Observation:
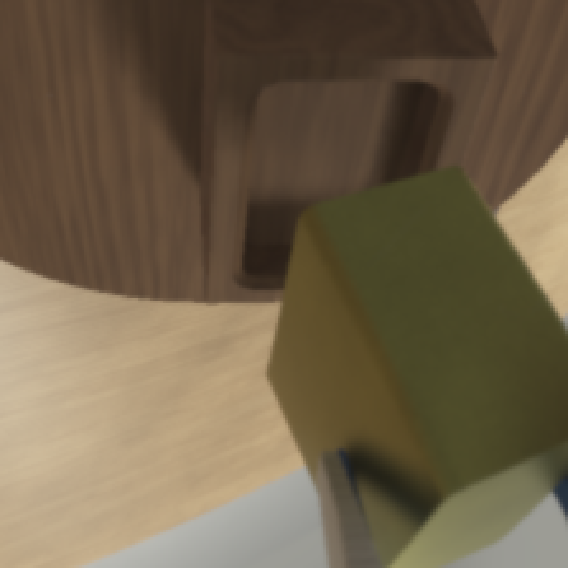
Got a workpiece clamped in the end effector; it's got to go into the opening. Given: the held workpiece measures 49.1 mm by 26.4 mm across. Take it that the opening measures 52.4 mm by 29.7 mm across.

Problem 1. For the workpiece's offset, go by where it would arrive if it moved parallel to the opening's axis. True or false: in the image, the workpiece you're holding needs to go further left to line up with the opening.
True
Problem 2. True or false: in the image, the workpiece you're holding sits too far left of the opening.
False
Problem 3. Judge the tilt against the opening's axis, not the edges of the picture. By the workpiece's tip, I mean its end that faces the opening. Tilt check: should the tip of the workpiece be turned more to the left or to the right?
right
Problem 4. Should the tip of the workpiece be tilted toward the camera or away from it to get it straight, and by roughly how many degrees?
Away from the camera, 5°
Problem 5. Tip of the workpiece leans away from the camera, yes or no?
No
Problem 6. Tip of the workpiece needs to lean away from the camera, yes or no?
Yes
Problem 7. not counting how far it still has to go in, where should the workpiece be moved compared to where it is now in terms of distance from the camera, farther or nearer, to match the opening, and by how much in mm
farther, 2.7 mm
